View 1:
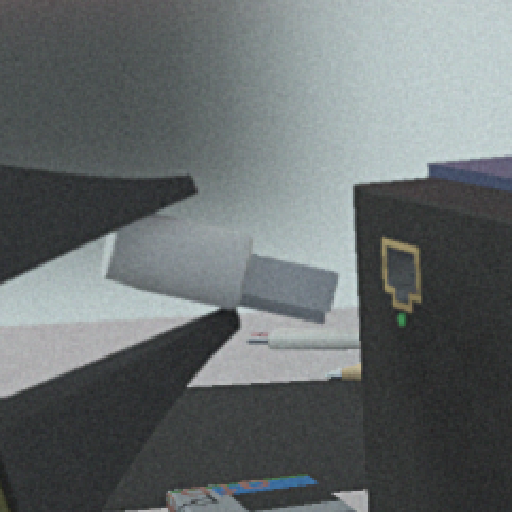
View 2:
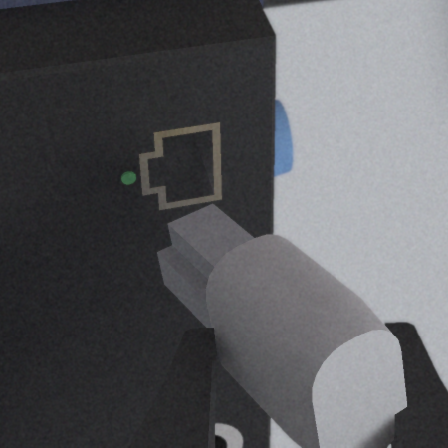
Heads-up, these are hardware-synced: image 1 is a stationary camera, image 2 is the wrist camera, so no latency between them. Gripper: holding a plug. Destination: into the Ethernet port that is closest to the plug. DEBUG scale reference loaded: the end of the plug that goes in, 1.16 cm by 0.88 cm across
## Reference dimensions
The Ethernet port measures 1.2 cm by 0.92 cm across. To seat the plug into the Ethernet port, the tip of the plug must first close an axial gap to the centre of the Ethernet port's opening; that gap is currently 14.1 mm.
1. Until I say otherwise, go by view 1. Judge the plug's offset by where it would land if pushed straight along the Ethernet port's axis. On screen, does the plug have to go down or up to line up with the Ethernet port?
Up
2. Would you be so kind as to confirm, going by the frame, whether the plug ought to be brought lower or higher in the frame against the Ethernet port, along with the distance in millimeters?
Higher, 2.2 mm
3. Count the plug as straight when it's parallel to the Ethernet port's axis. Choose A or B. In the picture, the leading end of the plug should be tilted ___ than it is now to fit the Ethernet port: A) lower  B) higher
B
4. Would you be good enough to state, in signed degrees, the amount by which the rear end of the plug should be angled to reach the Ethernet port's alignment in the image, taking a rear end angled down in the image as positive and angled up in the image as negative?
+18.5°
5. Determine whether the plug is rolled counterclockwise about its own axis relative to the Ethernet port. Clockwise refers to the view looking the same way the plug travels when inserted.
Yes
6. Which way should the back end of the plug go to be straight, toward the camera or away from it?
Toward the camera, by 10.5°.
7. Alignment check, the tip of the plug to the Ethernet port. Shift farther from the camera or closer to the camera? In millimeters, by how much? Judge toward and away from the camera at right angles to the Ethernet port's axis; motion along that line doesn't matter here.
Farther, 1.8 mm
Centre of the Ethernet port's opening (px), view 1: (401, 269)
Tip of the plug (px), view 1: (328, 291)
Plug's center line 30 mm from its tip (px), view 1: (150, 251)
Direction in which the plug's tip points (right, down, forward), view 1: [0.97, 0.22, 0.11]
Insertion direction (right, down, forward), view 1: [0.94, -0.08, 0.32]
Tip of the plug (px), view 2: (197, 249)
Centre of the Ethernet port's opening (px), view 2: (189, 167)
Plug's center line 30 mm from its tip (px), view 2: (325, 367)
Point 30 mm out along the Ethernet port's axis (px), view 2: (239, 326)
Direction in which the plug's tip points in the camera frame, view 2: [-0.54, -0.31, 0.78]
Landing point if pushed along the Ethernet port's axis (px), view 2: (176, 181)
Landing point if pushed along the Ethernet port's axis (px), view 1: (407, 282)
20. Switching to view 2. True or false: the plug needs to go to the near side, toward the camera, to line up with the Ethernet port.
True
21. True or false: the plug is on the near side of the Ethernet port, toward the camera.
False
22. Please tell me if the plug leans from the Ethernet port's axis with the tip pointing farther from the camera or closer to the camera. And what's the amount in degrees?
Farther, 10.3°
